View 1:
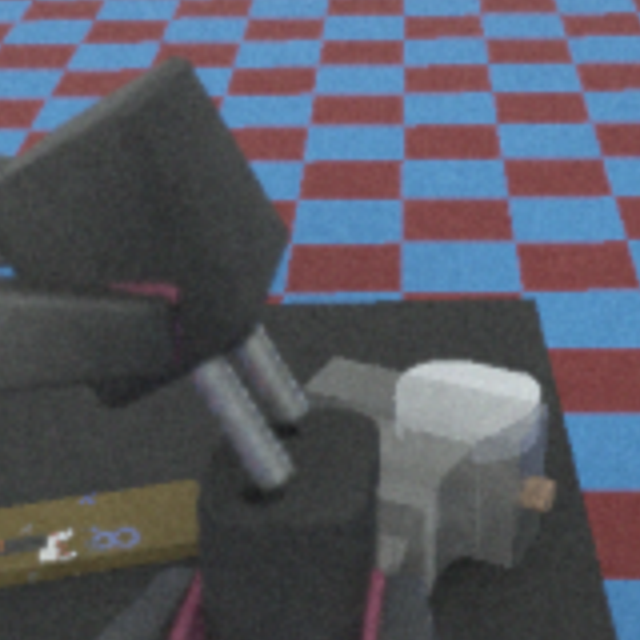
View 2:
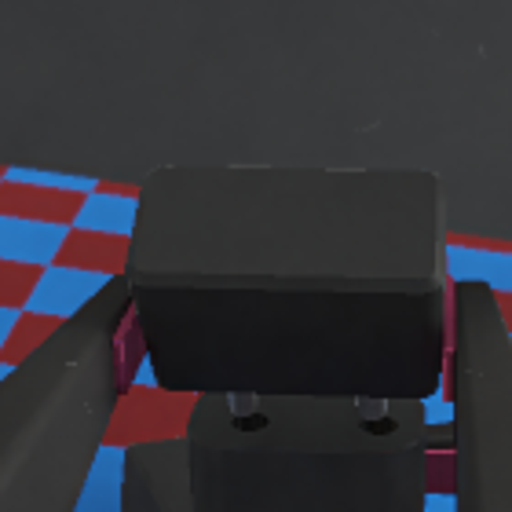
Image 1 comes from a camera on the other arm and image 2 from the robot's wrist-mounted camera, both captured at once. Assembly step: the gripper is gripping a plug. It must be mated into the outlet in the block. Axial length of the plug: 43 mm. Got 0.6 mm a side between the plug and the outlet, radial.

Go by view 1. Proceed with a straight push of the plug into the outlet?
No. Tilt the plug's tail end 29° right and 3° towards the camera, pivoting on its tip. Move the plug 2.1 mm left and 0.8 mm towards the camera. Then push it straight in.
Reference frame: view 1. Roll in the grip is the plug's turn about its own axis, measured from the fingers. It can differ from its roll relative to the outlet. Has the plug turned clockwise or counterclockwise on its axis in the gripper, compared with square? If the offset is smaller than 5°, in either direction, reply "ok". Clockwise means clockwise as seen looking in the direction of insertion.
ok
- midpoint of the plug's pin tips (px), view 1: (287, 447)
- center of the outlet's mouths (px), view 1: (269, 461)
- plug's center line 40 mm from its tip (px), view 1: (100, 148)
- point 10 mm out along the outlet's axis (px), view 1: (267, 382)
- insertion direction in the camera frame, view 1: [0.00, 0.89, 0.46]
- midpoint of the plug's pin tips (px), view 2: (308, 408)
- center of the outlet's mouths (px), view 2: (314, 423)
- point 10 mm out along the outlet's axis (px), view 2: (313, 363)
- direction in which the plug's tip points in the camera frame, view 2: [0.04, 0.59, 0.80]
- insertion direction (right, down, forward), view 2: [0.02, 0.91, 0.41]
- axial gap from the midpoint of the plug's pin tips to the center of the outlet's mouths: 1.5 mm
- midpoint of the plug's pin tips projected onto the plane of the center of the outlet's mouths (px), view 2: (308, 416)
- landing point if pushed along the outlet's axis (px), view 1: (287, 458)
